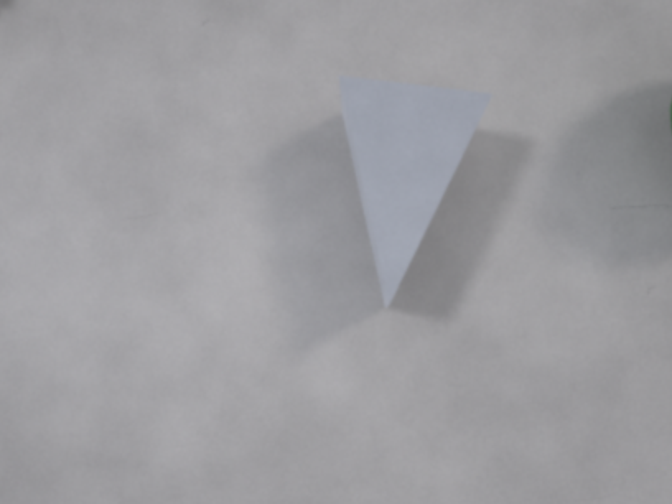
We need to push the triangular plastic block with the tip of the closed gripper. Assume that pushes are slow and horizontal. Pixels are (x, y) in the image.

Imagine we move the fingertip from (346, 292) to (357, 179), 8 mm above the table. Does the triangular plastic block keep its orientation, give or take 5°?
Yes.
